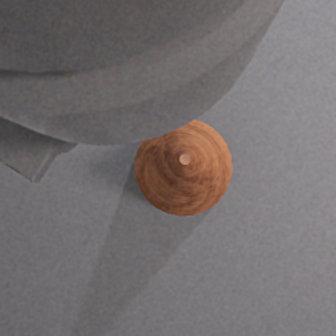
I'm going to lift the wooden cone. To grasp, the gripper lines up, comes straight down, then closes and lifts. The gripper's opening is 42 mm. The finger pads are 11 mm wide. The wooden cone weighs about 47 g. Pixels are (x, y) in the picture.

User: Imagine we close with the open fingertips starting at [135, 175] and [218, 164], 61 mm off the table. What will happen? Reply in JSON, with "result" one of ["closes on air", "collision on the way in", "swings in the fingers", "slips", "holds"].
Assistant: {"result": "holds"}
